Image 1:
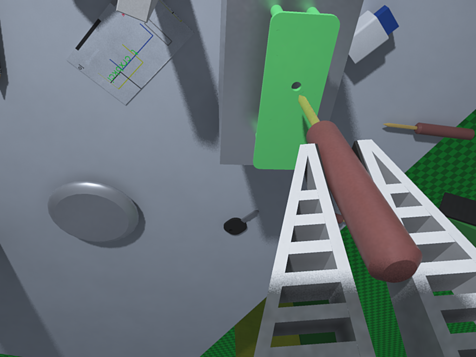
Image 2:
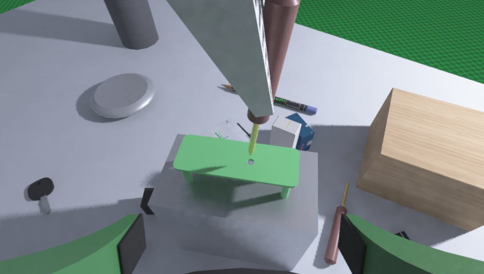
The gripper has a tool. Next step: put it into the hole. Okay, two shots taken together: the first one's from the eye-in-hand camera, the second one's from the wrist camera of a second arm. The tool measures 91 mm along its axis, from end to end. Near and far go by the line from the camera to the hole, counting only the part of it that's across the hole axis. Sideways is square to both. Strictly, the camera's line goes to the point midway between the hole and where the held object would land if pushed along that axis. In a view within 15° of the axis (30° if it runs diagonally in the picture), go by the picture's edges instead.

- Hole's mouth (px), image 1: (296, 86)
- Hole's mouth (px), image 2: (250, 161)
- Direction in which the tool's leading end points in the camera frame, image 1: [-0.06, -0.57, 0.82]
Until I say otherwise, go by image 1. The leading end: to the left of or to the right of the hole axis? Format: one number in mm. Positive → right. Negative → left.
-0.2
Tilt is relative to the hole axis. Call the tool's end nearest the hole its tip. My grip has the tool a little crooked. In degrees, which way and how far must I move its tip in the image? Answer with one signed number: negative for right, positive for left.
-3°
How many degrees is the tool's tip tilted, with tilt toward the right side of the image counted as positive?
-3°
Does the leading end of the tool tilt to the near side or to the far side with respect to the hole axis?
Far side
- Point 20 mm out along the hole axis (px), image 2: (251, 142)
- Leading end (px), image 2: (249, 155)
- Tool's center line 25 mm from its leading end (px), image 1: (314, 121)
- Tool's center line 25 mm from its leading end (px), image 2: (255, 128)
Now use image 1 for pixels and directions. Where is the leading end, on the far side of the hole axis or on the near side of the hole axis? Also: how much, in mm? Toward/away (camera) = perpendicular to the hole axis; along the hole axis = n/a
0.5 mm to the far side
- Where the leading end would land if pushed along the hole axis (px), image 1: (296, 87)
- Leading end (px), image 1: (299, 95)
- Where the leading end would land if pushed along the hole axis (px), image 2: (249, 161)
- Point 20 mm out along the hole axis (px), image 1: (305, 109)
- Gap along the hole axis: 7.2 mm
